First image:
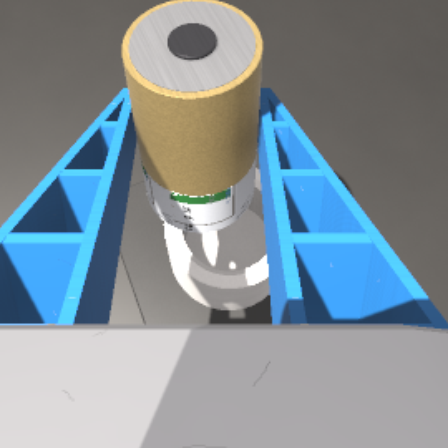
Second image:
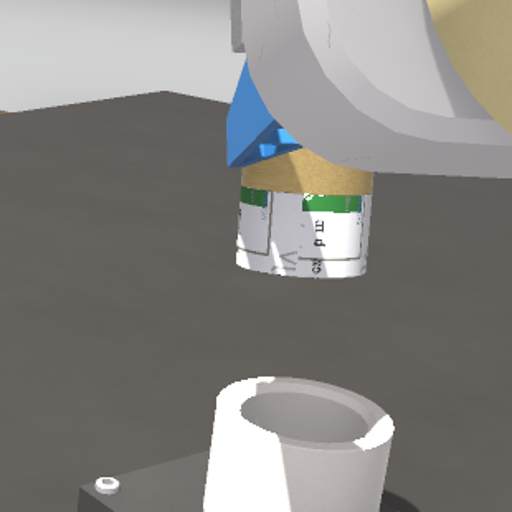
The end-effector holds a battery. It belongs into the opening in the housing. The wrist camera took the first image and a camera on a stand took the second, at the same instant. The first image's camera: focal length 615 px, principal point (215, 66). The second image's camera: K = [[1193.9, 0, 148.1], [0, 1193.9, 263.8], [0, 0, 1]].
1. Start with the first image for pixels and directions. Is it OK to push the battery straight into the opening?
No. Swing the battery's top 9° toward the camera, pivoting on its tip. Shift the battery 9.4 mm right and 3.5 mm away from the camera. Then slide it straight in.
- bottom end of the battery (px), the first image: (200, 184)
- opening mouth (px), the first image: (229, 221)
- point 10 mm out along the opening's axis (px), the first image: (229, 211)
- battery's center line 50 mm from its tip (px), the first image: (194, 74)
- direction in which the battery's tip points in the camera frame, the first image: [0.01, 0.68, 0.73]
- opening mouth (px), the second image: (304, 411)
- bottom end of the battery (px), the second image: (300, 268)
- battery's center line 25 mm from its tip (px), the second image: (307, 170)
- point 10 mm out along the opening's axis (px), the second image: (310, 376)
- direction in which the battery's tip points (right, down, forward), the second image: [-0.05, 0.99, 0.15]
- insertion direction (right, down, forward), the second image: [-0.11, 0.95, 0.29]
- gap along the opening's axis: 41.7 mm
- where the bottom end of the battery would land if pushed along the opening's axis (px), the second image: (277, 417)
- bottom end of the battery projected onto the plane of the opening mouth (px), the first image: (203, 230)
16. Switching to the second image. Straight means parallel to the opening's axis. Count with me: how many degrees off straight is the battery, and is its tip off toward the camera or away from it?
7 degrees, toward the camera.
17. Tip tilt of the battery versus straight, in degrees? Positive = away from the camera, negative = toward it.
-7°
